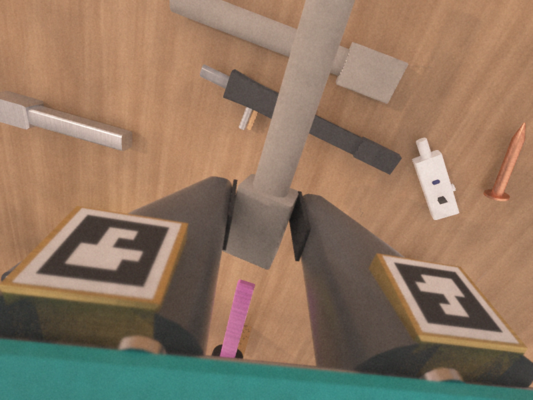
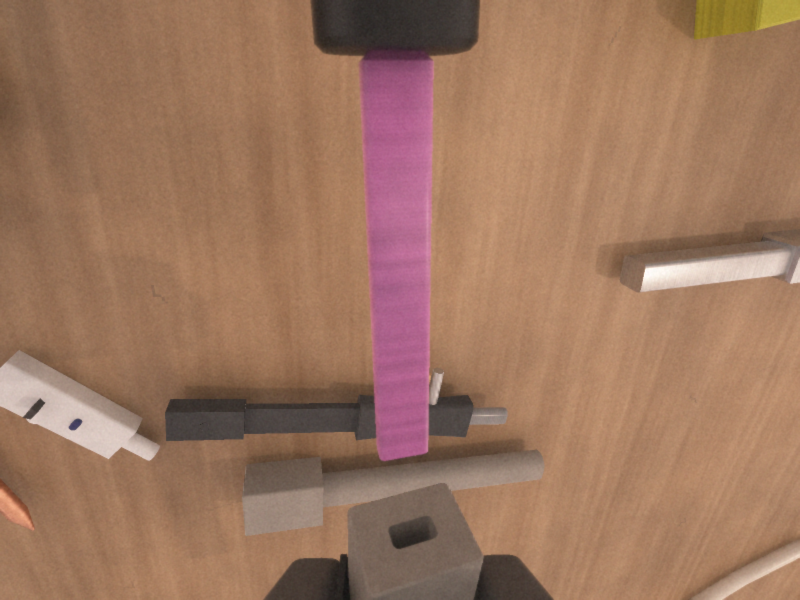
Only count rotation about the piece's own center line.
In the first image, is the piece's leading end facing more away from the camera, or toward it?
away

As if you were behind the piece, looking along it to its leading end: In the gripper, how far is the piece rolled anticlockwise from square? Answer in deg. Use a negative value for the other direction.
-19
